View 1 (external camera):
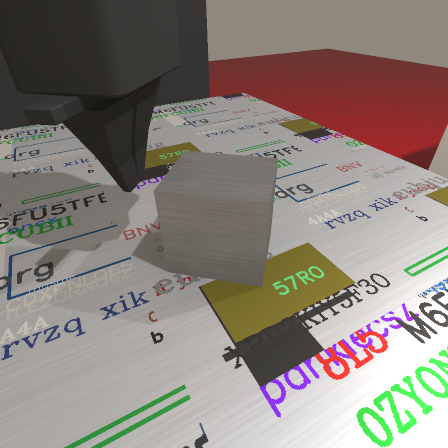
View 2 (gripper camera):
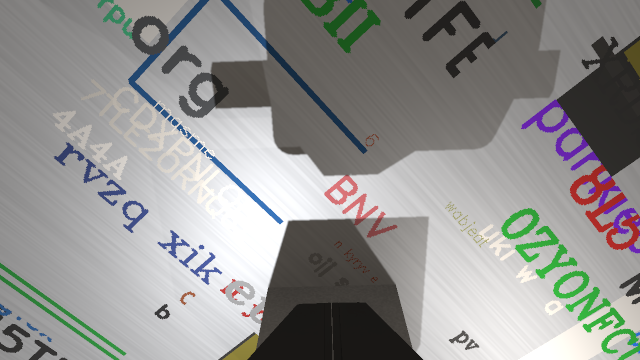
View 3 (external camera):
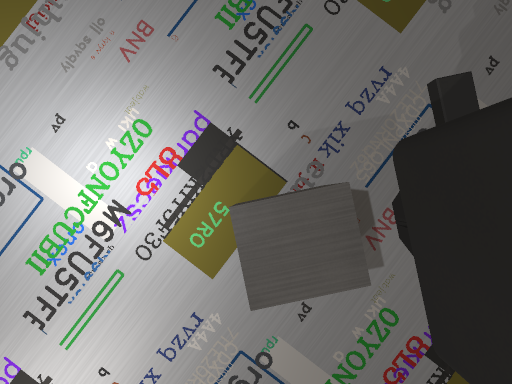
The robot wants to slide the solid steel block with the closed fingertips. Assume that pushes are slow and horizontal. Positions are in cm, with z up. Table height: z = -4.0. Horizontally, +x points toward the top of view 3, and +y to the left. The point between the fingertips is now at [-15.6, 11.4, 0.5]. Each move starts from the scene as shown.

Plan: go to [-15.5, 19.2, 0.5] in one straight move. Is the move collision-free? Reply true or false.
false

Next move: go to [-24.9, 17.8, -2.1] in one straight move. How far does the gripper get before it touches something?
About 3.1 cm

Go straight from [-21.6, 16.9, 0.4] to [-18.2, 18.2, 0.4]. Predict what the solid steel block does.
It slides, and turns clockwise by about 30° (seen from above).

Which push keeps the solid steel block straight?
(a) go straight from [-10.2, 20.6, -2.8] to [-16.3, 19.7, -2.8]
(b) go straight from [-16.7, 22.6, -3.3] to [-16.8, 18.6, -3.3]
(b)

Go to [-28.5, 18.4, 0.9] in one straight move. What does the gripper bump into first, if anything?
The solid steel block
